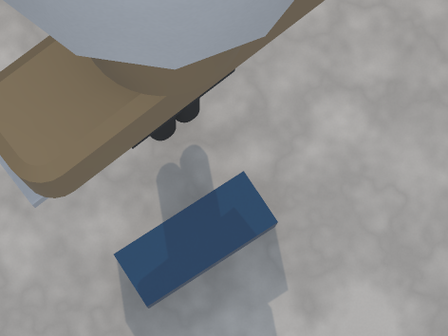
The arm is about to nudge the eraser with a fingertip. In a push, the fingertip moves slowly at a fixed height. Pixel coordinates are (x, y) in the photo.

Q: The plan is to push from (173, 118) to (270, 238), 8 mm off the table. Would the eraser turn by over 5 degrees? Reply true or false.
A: true

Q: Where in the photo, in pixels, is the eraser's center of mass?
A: (195, 240)

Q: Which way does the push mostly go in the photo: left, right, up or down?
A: down
